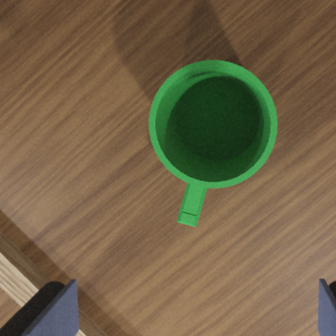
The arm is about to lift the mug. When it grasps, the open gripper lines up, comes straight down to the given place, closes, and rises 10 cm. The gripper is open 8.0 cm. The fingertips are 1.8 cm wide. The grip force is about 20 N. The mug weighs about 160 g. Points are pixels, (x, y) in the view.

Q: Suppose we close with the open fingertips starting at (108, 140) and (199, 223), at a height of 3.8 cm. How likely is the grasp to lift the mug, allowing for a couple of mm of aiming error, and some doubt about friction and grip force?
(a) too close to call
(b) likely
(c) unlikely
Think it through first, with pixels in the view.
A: Way in: clear.
The fingers overlap it by 2.6 cm from their tips.
Width at the pads: 1.3 cm
Once gripped, the pads press on it head-on.
Weight: about 160 g
Center of mass: (213, 130), 5.2 cm horizontally from the middle of where it's gripped
The pads can hold that.
Answer: b
